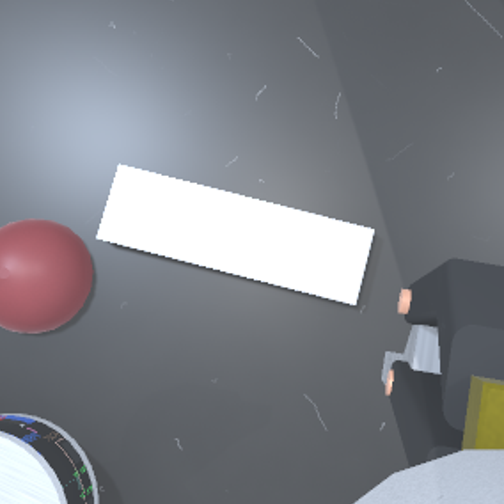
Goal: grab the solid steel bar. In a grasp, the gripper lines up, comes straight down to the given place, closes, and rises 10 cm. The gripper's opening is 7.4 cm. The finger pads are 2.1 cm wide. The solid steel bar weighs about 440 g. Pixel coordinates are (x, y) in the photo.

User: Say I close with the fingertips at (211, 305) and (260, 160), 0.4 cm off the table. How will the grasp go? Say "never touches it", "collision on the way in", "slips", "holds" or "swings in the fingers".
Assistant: holds
